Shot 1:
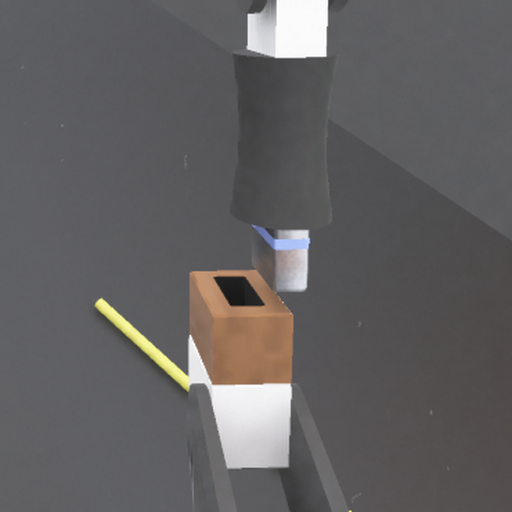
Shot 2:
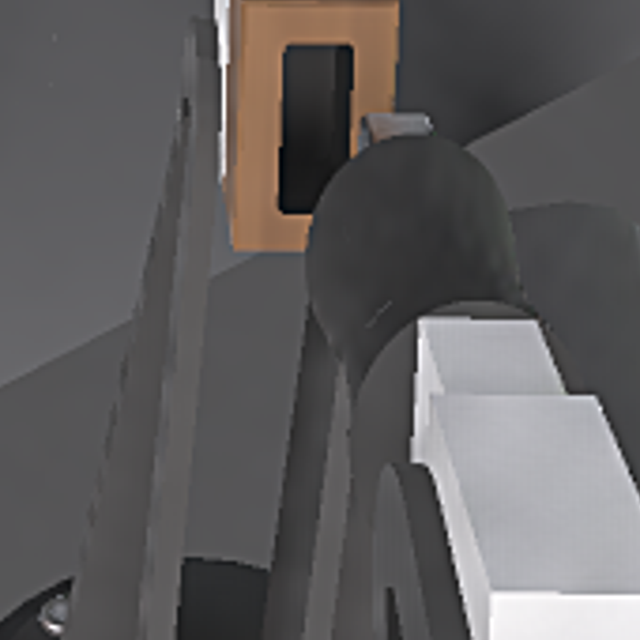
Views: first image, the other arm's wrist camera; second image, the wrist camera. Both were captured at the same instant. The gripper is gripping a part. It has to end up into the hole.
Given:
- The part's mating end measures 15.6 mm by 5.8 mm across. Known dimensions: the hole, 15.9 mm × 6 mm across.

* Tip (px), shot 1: (277, 277)
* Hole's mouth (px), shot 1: (238, 290)
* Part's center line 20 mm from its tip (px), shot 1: (281, 162)
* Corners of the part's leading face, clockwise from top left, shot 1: (251, 264), (282, 263), (306, 291), (273, 292)
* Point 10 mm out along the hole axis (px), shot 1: (239, 235)
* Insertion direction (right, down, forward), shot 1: [0.01, 0.99, 0.16]
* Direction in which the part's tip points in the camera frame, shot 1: [0.01, 0.99, 0.16]
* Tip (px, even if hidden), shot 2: (388, 196)
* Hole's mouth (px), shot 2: (315, 129)
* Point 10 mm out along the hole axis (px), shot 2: (329, 180)
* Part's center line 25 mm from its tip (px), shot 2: (437, 344)
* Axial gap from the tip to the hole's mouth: 3.8 mm
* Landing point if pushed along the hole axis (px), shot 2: (382, 176)
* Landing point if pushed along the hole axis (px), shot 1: (277, 298)
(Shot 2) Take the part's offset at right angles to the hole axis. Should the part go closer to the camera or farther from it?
Closer
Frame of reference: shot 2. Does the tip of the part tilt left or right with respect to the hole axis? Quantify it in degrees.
0°
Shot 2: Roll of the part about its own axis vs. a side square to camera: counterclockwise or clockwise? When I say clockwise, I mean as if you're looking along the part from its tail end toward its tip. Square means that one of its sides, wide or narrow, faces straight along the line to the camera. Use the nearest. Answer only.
Clockwise
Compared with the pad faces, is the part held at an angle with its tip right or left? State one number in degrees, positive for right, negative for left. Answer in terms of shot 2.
0
